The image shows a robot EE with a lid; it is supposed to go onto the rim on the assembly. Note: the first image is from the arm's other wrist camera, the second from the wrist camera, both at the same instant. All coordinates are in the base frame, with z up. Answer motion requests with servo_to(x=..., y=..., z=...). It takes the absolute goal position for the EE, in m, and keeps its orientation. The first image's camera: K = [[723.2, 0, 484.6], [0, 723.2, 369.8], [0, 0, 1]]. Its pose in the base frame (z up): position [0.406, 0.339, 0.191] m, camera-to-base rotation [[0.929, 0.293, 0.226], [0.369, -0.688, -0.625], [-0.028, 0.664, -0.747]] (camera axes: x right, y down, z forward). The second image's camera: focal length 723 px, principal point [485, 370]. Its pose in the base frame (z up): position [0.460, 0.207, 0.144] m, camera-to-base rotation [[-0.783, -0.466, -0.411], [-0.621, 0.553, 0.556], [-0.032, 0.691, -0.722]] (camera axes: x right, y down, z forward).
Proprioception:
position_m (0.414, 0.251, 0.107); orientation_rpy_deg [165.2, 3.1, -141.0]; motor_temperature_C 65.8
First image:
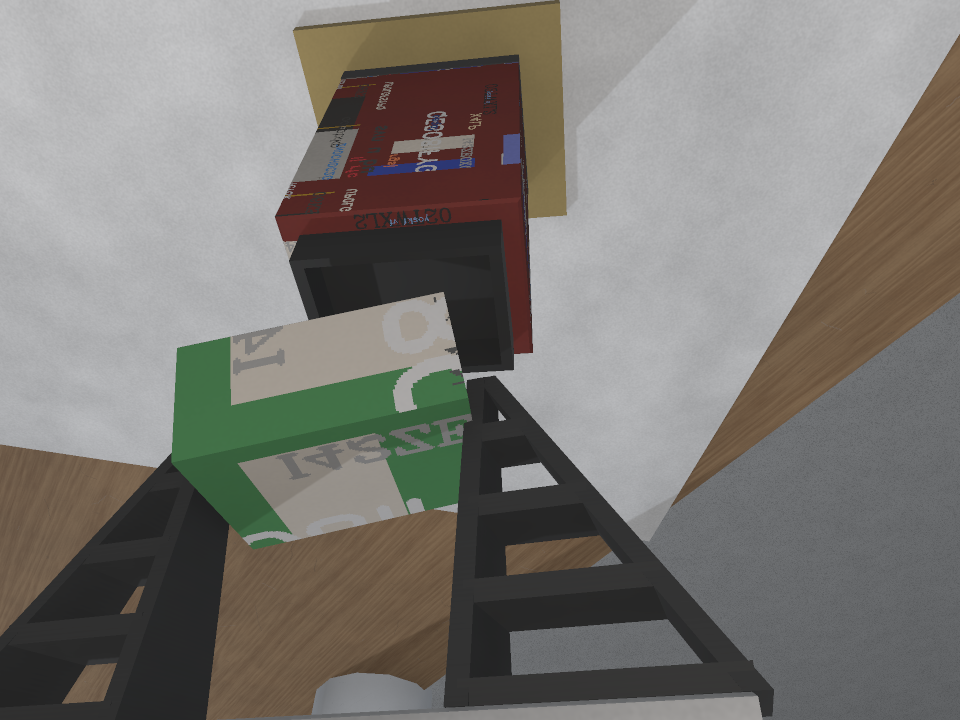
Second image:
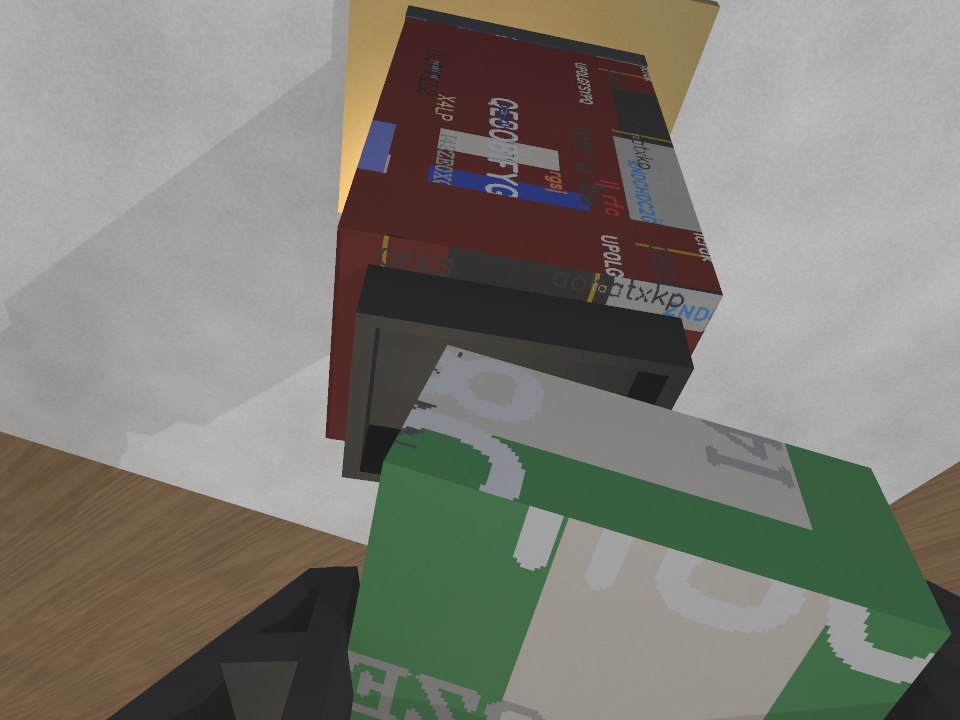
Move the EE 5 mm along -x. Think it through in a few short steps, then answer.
Now at (0.414, 0.251, 0.107)
Move by (-0.005, 0.000, 0.000)
x: 0.414 - 0.005 = 0.409
y: 0.251 + 0.000 = 0.251
z: 0.107 + 0.000 = 0.107
Answer: servo_to(x=0.409, y=0.251, z=0.107)
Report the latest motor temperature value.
65.8 C
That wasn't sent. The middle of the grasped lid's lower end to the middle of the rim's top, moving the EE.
servo_to(x=0.423, y=0.257, z=0.093)
